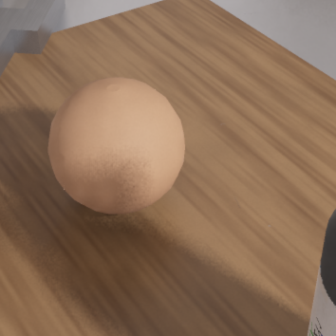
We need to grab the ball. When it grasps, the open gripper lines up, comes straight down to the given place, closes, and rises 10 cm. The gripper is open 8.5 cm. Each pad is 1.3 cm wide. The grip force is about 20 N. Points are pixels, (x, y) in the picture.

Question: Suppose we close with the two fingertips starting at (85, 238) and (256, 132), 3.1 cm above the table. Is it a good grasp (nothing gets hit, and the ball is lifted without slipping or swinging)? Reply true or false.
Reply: false
